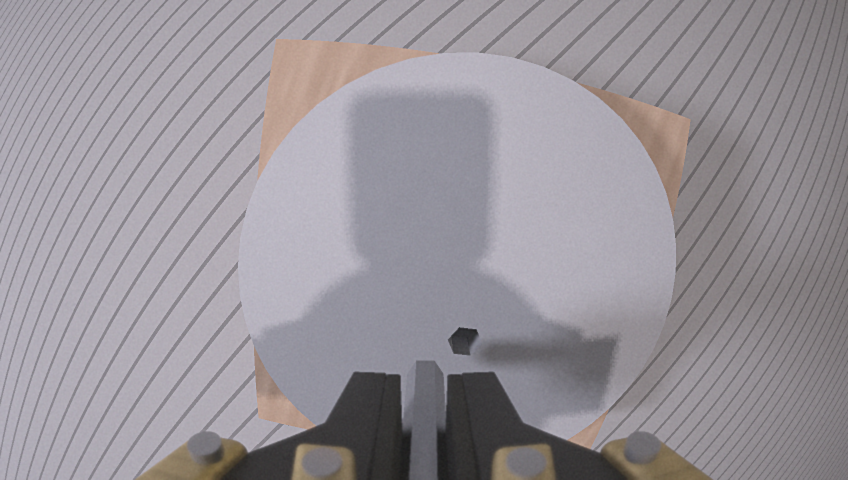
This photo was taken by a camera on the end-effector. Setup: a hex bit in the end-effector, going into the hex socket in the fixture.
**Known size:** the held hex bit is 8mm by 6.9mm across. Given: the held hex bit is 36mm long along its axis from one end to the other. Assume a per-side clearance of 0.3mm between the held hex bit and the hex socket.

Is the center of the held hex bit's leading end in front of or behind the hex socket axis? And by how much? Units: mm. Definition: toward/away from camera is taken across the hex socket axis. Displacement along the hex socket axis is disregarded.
behind, 1 mm
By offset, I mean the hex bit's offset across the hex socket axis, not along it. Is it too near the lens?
No
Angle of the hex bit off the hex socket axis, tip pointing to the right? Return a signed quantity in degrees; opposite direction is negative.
0.7
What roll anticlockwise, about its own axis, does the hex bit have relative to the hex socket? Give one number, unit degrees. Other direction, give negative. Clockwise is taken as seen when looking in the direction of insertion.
8.7
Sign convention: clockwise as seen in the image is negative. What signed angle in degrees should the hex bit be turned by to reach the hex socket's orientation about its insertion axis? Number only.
-8.7
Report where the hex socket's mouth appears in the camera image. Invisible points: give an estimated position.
(465, 341)
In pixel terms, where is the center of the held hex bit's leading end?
(425, 372)
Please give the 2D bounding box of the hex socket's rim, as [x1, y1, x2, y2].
[448, 327, 481, 355]
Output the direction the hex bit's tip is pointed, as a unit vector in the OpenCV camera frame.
[0.01, -0.23, 0.97]
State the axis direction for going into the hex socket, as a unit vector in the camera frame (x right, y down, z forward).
[0.00, -0.24, 0.97]
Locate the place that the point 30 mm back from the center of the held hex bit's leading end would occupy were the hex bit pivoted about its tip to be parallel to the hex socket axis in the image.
(426, 471)
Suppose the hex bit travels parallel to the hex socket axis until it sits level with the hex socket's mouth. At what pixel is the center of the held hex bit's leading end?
(425, 349)
